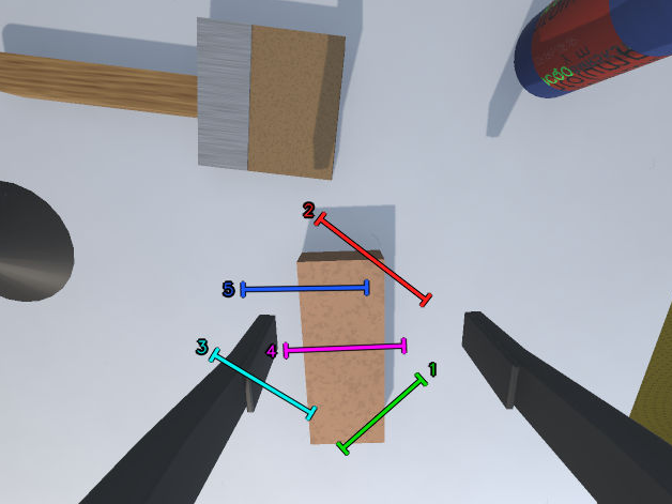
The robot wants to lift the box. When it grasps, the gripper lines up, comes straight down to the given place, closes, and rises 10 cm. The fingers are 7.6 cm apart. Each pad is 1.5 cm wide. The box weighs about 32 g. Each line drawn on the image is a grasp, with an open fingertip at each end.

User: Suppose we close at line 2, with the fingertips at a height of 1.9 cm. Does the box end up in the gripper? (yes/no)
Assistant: no
